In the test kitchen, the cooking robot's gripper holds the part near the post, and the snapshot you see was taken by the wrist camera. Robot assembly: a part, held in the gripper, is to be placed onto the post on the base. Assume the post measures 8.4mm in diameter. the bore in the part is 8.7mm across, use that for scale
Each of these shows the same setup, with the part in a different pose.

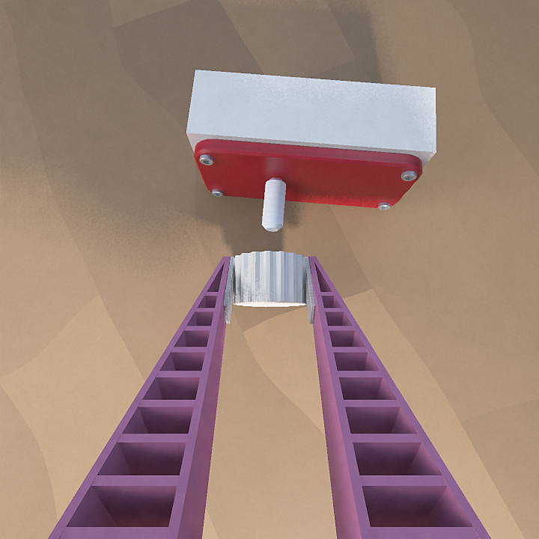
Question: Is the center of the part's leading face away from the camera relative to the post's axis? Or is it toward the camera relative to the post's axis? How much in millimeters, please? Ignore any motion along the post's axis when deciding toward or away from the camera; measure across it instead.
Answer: toward, 2.2 mm
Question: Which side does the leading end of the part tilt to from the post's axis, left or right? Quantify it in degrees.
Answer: left, 5°

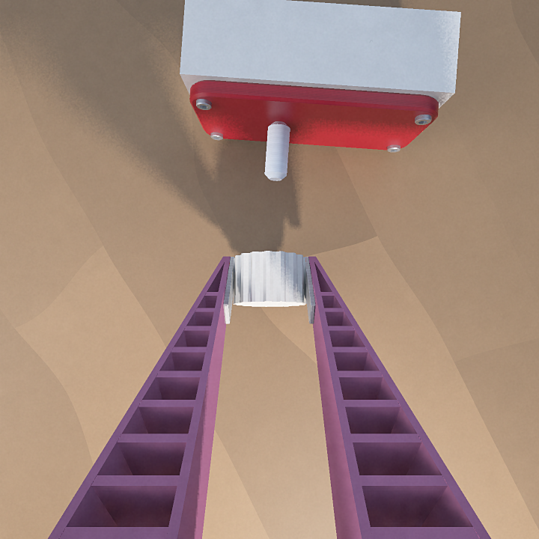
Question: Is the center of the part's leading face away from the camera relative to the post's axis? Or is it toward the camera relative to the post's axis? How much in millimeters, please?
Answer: away, 1.3 mm
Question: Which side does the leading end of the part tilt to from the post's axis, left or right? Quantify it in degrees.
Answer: left, 4°

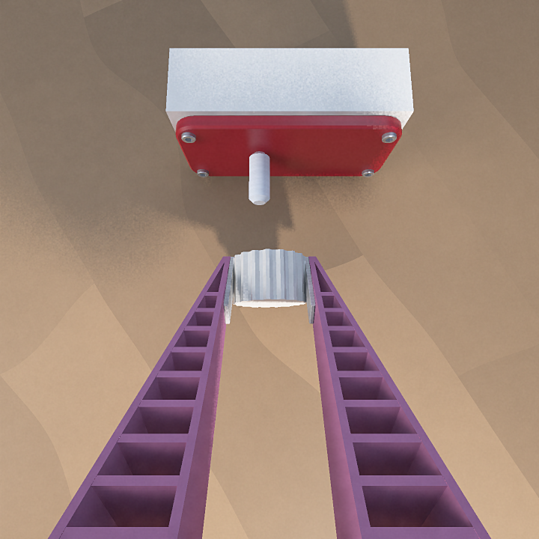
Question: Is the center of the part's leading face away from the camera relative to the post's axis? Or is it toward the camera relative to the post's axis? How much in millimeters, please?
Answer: toward, 2.0 mm
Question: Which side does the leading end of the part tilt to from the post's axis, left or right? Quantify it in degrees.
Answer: left, 1°

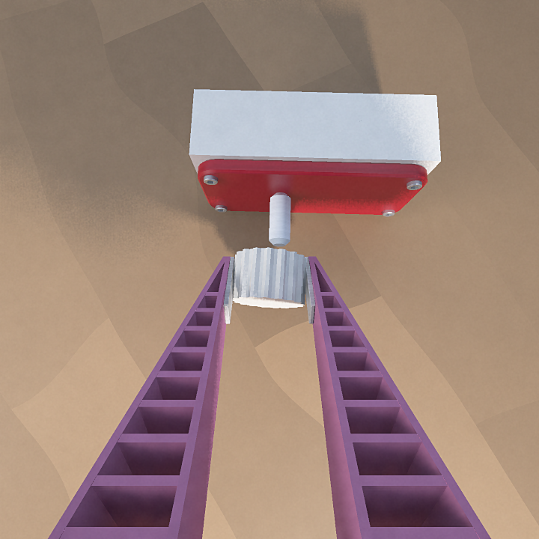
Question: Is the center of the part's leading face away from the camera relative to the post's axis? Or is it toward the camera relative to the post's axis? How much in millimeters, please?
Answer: toward, 3.1 mm
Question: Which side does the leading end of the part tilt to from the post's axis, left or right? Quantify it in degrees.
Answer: right, 2°

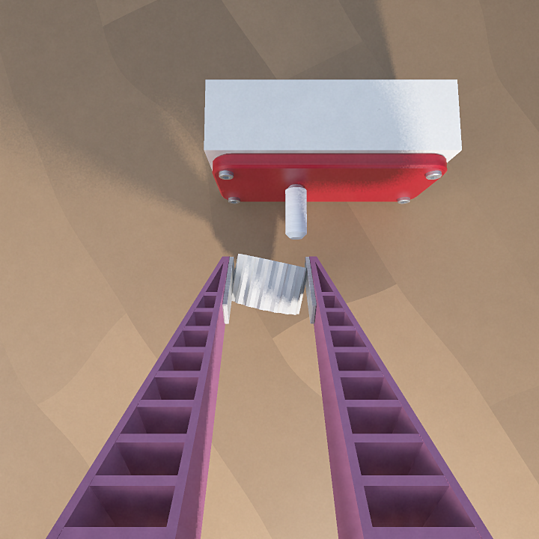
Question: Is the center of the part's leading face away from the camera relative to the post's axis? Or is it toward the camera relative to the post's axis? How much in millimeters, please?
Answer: toward, 3.0 mm
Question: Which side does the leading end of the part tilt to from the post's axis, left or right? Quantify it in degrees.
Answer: right, 12°

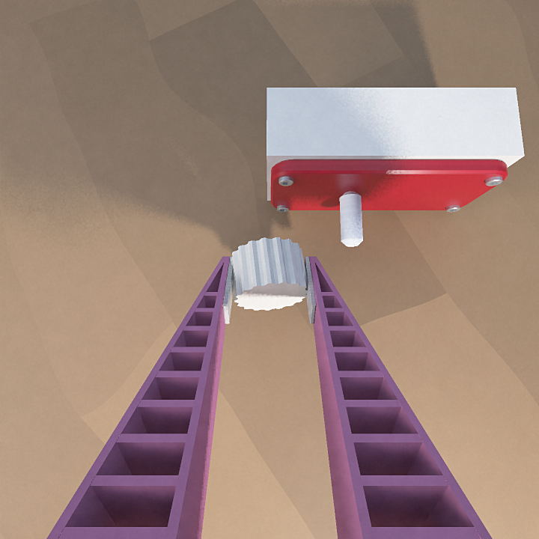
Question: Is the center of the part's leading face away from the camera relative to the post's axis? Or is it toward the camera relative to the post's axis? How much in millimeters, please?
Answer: toward, 4.1 mm
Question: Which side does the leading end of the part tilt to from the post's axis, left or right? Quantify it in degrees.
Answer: left, 9°

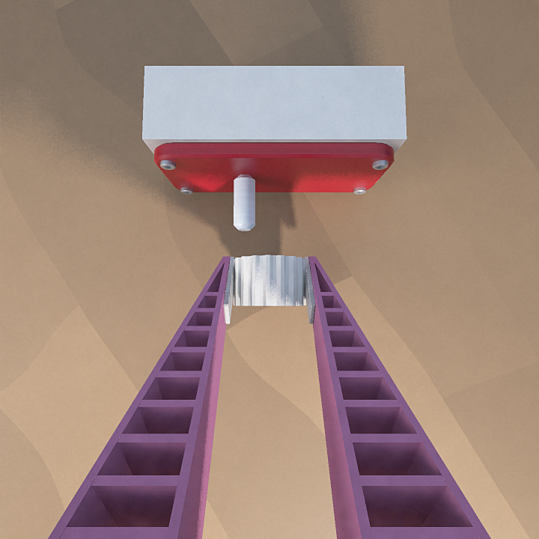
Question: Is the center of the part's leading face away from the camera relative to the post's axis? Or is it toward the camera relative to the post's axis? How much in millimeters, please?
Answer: toward, 0.4 mm
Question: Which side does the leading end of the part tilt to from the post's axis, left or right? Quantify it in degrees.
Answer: 0°
